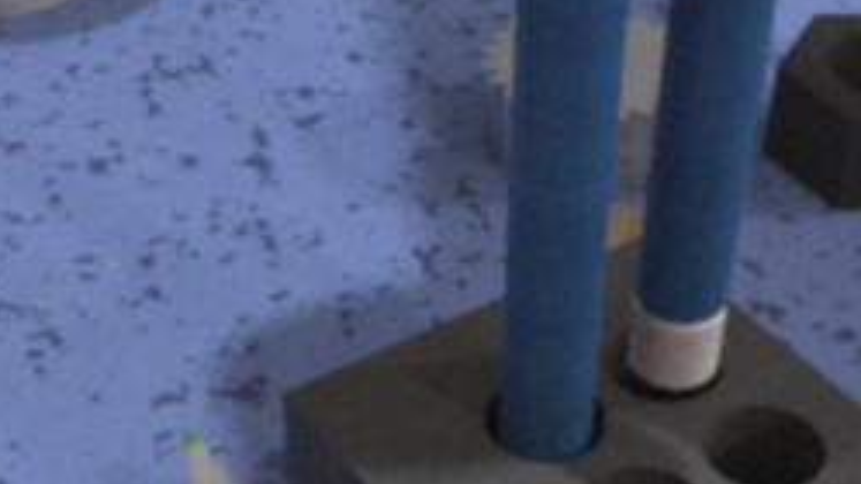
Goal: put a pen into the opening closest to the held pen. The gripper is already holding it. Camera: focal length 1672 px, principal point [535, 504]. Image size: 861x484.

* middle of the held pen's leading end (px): [671, 365]
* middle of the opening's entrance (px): [664, 362]
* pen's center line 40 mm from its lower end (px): [716, 43]
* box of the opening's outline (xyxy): [604, 323, 723, 402]
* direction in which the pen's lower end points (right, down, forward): [-0.05, 0.69, 0.72]
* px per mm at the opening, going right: 8.9
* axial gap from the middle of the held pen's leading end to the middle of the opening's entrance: 0.0009 m
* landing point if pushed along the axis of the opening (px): [670, 371]
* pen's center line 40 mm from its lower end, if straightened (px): [714, 44]
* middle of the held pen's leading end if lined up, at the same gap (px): [664, 356]

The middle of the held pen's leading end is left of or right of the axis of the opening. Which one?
right

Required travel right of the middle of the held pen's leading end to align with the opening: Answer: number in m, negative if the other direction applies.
-0.0009

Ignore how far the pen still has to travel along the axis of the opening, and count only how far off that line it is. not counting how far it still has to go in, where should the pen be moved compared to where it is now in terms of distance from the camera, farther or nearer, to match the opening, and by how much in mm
farther, 1.4 mm
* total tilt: 0 degrees
